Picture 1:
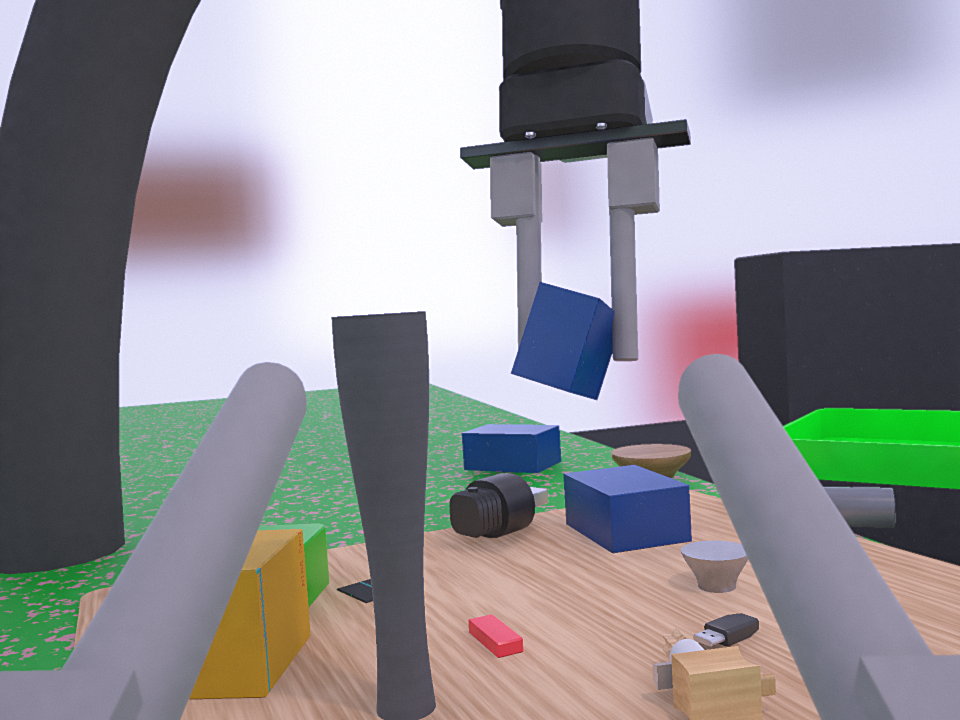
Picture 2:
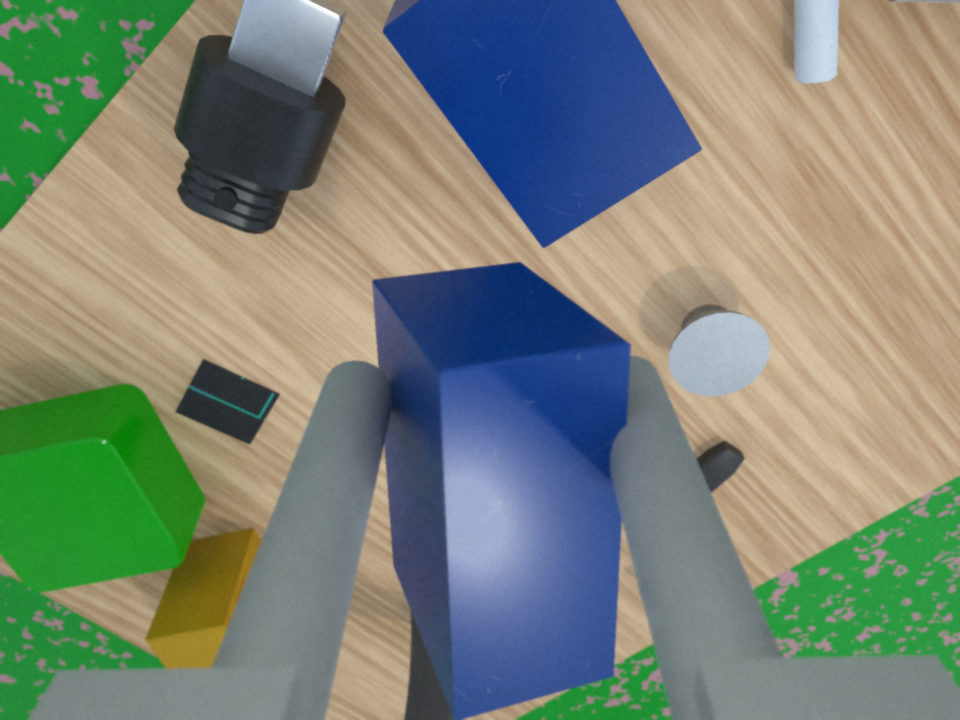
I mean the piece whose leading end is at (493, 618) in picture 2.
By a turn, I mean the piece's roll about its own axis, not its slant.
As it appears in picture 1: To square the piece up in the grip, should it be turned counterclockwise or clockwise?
counterclockwise
